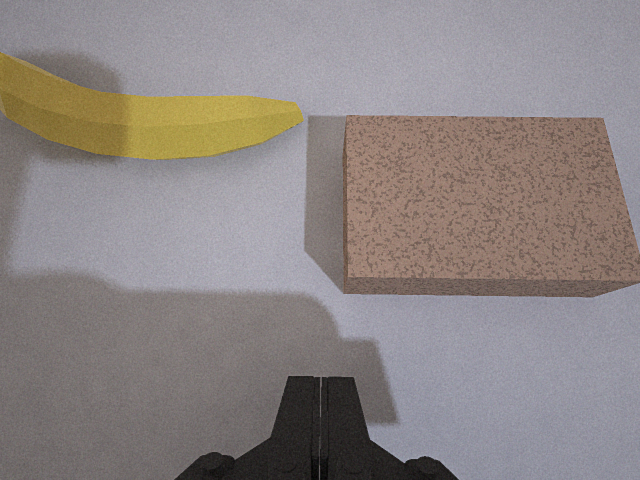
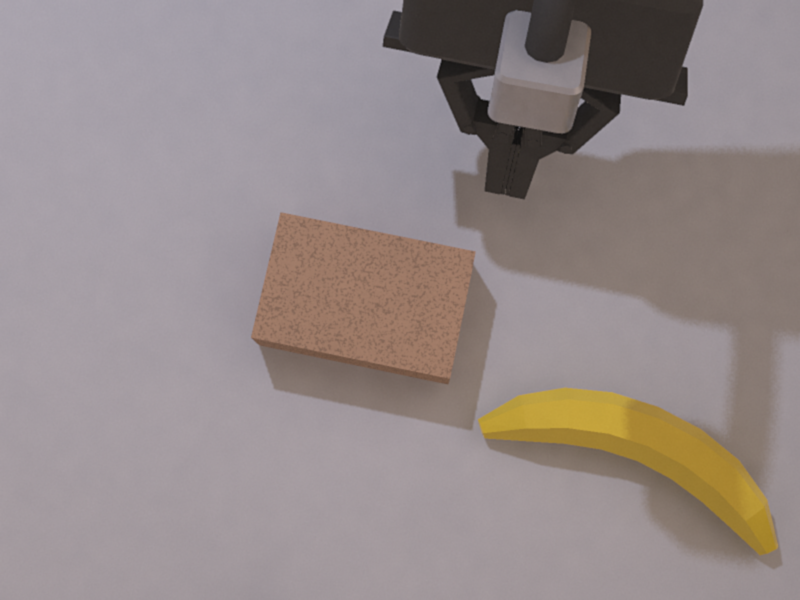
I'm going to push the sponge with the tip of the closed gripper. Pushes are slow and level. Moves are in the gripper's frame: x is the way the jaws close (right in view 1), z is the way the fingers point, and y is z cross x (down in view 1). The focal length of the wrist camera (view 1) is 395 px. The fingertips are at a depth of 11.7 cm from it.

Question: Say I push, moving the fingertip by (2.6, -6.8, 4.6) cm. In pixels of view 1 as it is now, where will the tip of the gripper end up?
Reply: (397, 160)

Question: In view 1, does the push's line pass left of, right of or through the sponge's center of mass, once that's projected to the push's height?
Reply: Left of it

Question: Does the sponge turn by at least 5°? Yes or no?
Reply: Yes

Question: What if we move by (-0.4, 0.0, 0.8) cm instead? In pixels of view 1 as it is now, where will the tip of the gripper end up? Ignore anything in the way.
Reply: (307, 386)

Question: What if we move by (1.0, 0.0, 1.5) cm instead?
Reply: (351, 374)
